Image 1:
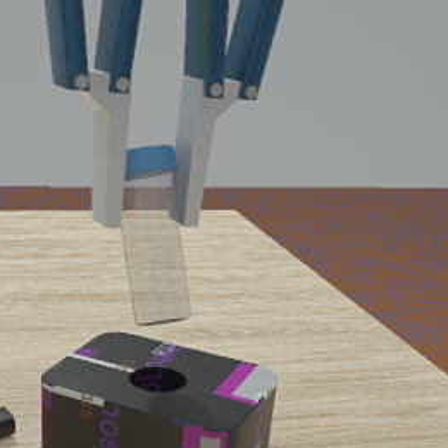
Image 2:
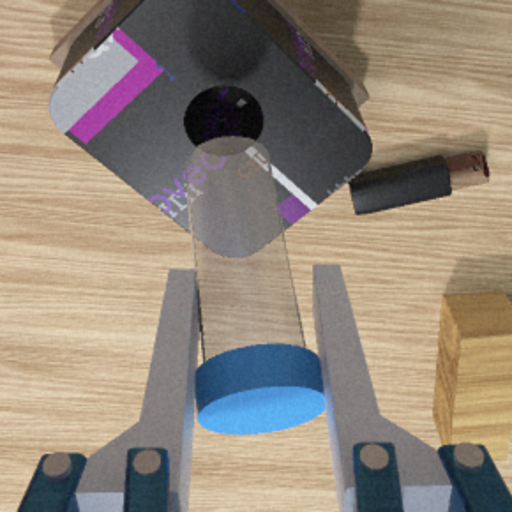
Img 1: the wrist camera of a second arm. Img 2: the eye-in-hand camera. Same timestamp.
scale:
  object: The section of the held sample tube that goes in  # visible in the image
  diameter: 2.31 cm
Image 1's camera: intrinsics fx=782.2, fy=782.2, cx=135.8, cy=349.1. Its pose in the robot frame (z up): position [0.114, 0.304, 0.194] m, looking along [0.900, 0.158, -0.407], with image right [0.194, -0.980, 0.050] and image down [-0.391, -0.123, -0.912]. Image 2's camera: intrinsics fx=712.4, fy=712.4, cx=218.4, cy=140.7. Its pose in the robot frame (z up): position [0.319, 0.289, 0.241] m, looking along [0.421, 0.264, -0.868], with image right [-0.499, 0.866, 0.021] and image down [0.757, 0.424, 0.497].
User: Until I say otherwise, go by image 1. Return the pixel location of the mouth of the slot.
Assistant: (157, 379)

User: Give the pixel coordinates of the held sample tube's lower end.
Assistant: (163, 321)

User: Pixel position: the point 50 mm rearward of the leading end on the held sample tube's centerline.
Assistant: (145, 196)

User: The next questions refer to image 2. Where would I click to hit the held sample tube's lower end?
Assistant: (226, 161)

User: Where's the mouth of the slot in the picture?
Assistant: (223, 121)

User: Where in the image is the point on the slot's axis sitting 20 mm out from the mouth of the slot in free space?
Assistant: (225, 155)

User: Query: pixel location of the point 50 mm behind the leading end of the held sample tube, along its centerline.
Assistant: (251, 334)

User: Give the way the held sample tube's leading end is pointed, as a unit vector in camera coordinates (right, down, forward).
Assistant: [-0.11, -0.76, 0.64]

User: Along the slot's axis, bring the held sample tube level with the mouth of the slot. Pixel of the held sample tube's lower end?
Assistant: (223, 115)

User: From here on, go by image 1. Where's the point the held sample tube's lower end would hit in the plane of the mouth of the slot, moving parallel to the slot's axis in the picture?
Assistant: (159, 381)

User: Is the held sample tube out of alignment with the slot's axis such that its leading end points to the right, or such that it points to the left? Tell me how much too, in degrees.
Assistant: right, 12°

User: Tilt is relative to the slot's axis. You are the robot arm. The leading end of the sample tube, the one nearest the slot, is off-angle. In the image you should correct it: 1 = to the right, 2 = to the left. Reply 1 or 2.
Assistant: 2

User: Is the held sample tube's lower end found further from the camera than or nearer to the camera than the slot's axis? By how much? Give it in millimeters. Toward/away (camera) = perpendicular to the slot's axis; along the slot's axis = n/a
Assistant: nearer, 2 mm

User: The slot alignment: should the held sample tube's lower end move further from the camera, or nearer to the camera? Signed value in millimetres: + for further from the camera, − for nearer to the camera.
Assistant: +2

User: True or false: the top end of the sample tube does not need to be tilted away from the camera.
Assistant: True

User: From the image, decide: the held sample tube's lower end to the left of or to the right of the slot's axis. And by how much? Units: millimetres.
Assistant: right, 1 mm
